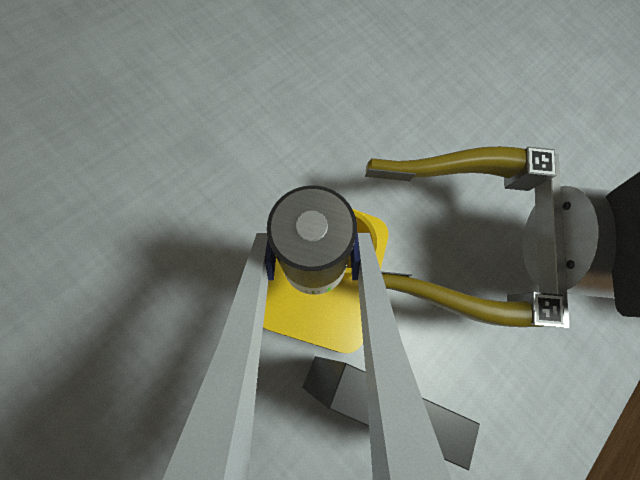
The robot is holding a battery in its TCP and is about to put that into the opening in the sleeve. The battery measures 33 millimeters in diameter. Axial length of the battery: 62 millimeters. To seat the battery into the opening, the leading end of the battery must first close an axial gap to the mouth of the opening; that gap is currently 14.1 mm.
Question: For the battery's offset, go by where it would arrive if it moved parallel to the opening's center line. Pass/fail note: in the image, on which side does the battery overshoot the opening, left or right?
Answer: Left
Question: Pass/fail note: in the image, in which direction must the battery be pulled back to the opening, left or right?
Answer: Right
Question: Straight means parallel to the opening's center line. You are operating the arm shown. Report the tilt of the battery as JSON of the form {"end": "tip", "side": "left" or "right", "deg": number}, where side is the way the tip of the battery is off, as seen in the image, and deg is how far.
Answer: {"end": "tip", "side": "right", "deg": 12}
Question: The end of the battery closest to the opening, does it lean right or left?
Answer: It leans right.
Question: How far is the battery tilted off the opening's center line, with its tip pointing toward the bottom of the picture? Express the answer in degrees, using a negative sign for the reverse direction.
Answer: +1
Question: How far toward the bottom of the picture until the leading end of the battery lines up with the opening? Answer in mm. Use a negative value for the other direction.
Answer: -18.5
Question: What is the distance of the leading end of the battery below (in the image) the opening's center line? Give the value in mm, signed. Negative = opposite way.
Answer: +18.5
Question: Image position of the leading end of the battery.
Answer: (314, 263)
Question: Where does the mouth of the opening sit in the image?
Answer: (346, 239)
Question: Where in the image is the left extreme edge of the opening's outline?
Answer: (318, 237)
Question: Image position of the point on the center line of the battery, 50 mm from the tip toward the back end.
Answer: (312, 235)
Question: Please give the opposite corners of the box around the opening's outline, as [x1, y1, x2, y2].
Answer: [319, 212, 373, 267]
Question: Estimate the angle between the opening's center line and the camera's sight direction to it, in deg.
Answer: 22°
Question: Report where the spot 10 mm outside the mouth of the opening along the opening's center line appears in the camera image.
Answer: (351, 234)
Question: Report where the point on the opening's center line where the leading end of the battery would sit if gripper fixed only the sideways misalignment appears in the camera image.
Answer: (353, 232)
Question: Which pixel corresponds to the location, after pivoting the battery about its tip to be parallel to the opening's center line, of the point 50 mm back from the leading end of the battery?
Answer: (338, 237)
